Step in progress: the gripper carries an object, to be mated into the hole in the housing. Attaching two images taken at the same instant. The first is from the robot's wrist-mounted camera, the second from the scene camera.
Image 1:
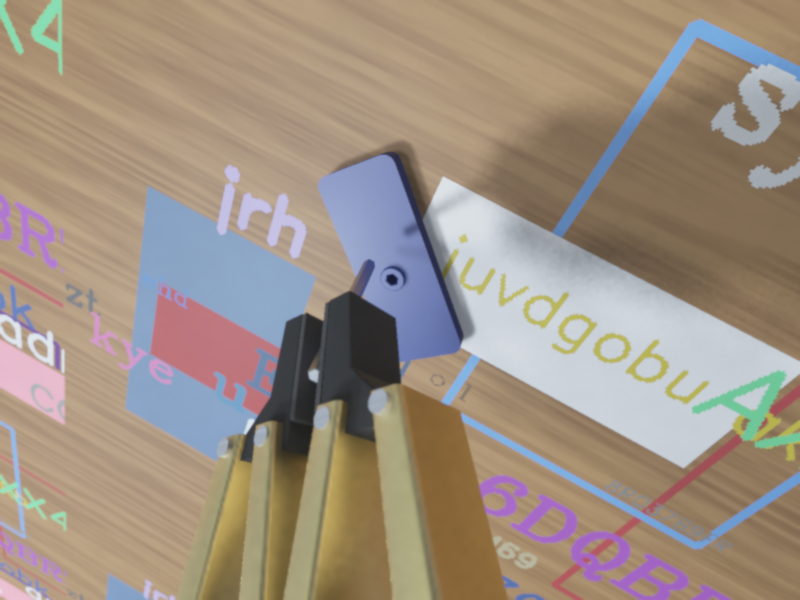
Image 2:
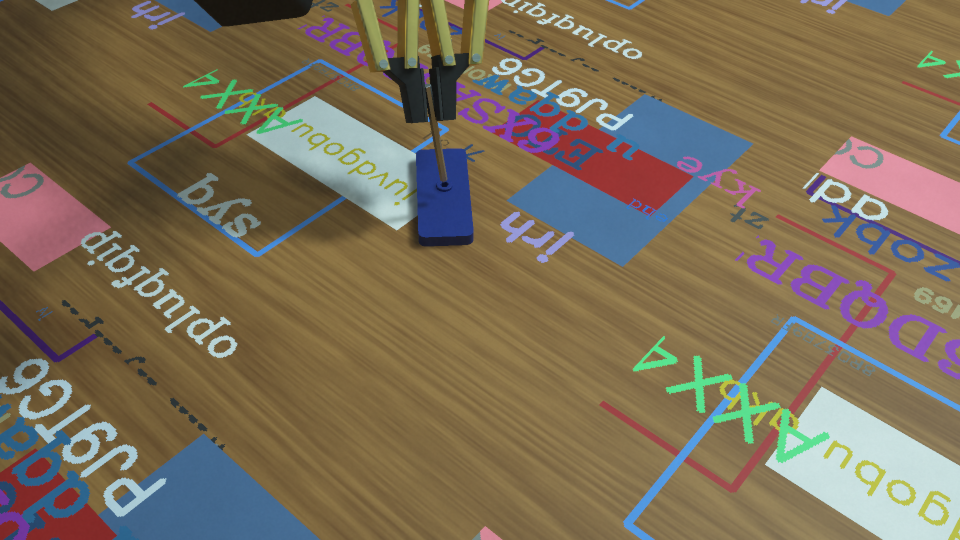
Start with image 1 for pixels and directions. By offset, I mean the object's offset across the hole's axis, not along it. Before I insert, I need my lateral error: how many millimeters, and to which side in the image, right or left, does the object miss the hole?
3.8 mm, left
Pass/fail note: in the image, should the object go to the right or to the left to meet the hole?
To the right
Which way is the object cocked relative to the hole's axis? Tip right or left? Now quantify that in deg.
Left, 9°
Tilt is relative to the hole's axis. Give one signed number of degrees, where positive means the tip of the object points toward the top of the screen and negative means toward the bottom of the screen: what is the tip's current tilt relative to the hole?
2
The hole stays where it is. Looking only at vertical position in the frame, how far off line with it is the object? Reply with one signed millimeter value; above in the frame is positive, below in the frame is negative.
+11.1 mm
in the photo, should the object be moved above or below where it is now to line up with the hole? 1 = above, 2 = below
2
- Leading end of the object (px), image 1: [369, 264]
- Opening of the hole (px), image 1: [391, 279]
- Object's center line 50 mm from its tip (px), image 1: [329, 347]
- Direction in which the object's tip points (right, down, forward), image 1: [0.14, -0.49, 0.86]
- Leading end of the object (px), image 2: [443, 180]
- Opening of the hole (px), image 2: [444, 184]
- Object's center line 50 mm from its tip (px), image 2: [430, 104]
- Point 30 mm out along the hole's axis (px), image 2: [443, 143]
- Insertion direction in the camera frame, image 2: [-0.02, 0.70, 0.71]
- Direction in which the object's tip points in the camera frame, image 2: [0.12, 0.75, 0.65]
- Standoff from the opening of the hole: 12.9 mm
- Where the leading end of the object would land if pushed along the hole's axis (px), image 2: [444, 197]
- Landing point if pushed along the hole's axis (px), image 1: [381, 251]
